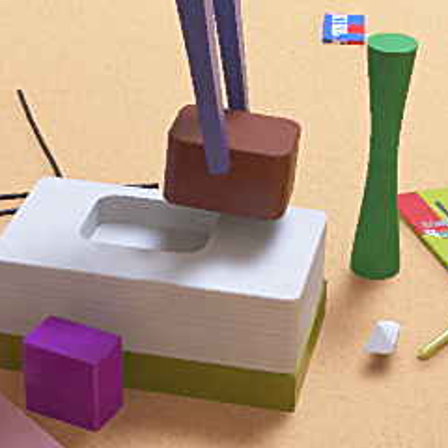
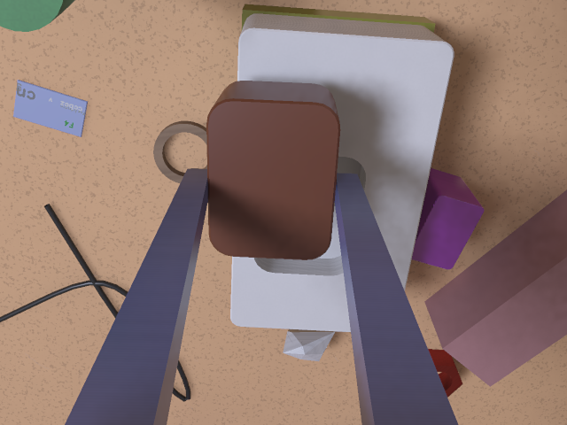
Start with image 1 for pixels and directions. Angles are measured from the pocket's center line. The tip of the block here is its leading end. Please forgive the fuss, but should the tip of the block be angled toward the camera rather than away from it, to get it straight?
No
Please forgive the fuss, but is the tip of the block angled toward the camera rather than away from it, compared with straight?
Yes
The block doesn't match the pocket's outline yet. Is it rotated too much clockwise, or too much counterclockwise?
It's rotated too much counterclockwise.
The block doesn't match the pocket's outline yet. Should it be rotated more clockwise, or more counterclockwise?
It should be rotated more clockwise.
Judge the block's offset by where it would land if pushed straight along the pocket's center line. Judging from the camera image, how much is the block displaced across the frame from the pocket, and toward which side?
32.9 mm toward the right
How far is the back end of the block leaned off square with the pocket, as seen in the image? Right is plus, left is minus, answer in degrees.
4.2°
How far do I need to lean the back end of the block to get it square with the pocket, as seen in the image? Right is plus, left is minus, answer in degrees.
-4.2°
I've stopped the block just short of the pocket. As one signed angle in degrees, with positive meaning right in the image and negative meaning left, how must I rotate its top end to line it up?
-4.2°
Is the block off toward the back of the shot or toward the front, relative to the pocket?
Toward the back
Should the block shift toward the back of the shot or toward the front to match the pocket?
Toward the front
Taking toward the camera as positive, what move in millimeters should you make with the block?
7.2 mm
